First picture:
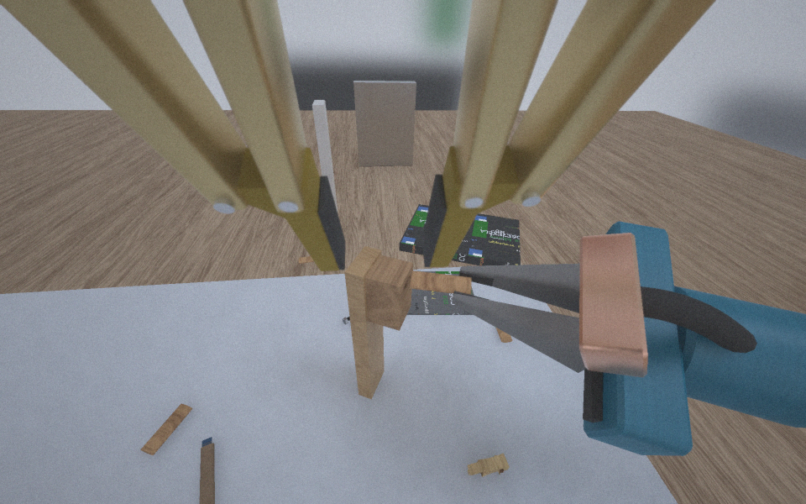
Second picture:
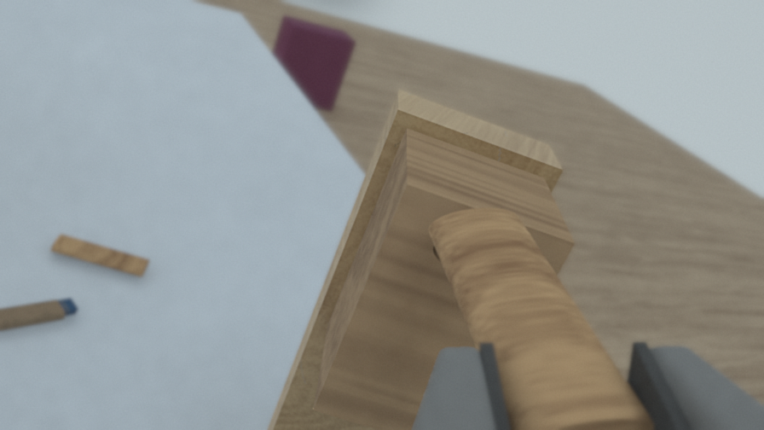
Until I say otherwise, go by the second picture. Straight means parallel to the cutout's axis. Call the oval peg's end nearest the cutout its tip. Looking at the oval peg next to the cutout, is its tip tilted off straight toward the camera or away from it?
Its tip is tilted off toward the camera.
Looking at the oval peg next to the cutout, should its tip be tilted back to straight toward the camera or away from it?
Its tip should be tilted back away from the camera.
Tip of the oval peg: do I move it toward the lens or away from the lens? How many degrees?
Away from the lens, 6°
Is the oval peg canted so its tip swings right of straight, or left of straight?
Left
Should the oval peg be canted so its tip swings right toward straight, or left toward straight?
Right
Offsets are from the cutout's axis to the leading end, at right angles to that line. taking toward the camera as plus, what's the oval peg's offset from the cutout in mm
+8 mm
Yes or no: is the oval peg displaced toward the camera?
Yes
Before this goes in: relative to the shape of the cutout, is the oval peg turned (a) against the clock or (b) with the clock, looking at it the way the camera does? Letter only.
a
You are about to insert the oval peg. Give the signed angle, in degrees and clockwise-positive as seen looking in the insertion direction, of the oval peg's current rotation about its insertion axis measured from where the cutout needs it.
-22°
